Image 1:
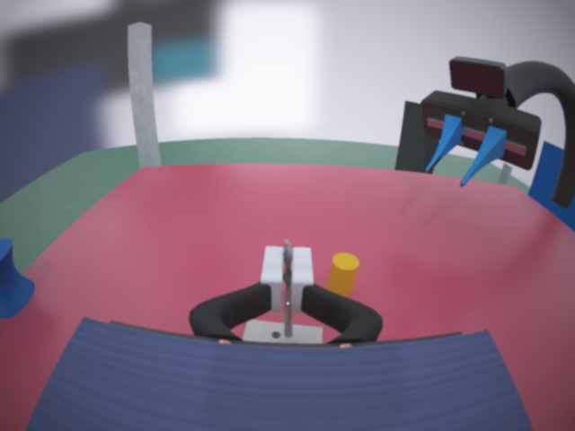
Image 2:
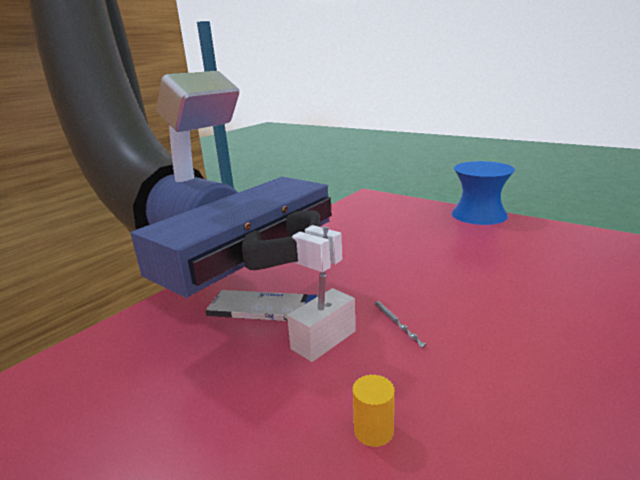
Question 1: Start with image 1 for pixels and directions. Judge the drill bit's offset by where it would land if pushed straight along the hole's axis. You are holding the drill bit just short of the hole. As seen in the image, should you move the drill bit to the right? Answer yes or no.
No
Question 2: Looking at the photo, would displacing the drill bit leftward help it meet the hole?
Yes
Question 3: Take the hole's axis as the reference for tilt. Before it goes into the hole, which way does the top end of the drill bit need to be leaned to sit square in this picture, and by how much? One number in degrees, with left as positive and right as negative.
-2°
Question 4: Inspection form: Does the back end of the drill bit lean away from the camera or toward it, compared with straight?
The back end leans 6° away from the camera.
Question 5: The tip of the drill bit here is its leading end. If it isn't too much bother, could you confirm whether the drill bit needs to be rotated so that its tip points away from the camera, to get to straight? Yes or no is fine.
Yes
